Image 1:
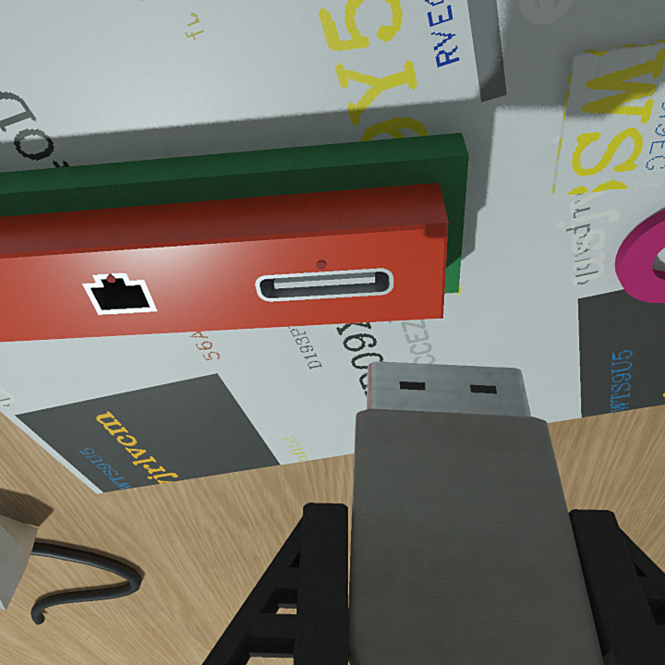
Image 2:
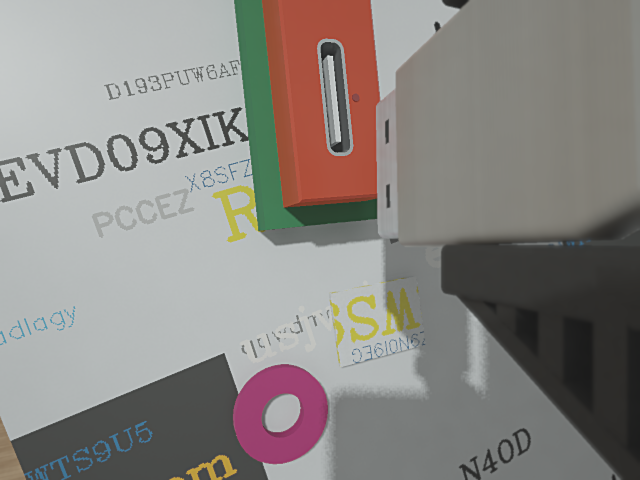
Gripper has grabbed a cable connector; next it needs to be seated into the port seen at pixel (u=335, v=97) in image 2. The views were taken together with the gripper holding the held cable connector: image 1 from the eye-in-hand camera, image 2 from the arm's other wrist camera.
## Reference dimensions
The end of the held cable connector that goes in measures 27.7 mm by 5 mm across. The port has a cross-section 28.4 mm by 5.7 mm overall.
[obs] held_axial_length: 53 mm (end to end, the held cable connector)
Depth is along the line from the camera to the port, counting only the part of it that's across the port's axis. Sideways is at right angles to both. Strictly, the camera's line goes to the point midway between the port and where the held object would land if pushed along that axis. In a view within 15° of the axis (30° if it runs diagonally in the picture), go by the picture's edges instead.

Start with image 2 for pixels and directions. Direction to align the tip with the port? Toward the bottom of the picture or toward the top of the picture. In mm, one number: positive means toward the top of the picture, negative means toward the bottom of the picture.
19.9
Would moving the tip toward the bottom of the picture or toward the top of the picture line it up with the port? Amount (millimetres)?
Up, 19.9 mm
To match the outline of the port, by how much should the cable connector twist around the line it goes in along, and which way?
Anticlockwise, 6°.
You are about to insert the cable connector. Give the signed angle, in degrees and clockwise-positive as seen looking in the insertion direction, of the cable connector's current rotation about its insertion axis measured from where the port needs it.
+6°
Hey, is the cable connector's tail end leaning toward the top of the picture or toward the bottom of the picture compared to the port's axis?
Up
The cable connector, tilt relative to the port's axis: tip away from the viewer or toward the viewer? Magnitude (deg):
Away, 2°
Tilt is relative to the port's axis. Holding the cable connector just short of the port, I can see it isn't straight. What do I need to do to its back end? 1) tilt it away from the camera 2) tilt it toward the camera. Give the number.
1
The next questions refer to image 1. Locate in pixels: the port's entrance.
[324, 285]
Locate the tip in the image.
[443, 372]
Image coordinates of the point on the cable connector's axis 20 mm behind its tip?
[452, 470]
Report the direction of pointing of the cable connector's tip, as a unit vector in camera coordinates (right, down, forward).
[0.06, -0.74, 0.67]
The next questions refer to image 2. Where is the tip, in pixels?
[387, 170]
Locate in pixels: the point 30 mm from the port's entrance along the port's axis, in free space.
[392, 47]
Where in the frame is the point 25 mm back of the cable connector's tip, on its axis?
[460, 136]
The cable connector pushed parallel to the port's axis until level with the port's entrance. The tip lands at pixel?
[339, 186]
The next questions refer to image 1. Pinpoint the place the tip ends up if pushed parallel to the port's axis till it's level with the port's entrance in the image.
[429, 283]
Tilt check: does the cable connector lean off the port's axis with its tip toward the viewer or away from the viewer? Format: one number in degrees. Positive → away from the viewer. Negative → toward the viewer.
-3
